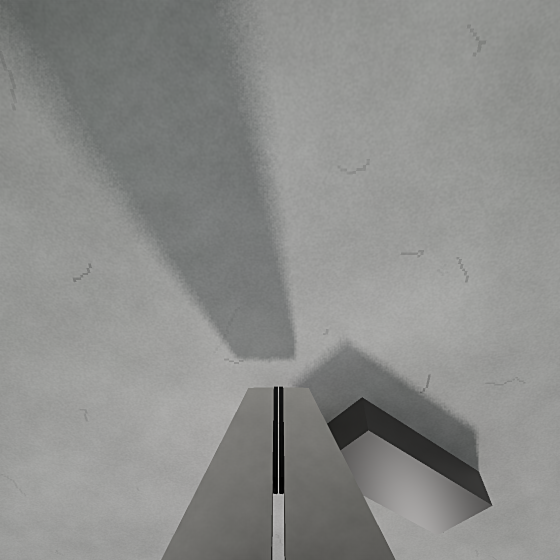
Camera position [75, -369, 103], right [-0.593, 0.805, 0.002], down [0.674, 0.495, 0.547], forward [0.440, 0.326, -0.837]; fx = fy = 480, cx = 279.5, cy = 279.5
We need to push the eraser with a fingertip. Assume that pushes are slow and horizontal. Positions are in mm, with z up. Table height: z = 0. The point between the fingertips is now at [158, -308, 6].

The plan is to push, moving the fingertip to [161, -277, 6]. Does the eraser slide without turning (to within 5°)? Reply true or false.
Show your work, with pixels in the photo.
The push goes from [278, 394] to [355, 441].
In the photo, it goes mostly right.
The center of mass is at [402, 470].
The push's line passes through the center of mass.
Pushing right, through the center of mass, slides it with almost no turn.
Answer: true

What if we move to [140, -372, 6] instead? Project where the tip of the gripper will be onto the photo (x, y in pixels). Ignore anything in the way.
[99, 232]

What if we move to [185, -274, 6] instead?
[313, 482]
